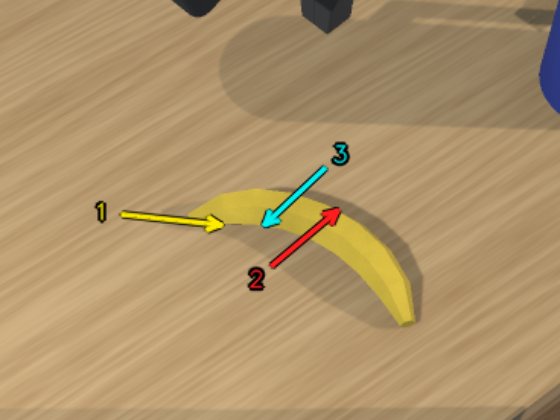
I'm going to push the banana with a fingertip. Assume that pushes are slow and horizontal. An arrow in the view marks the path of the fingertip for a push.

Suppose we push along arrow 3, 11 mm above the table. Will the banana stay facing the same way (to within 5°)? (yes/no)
no
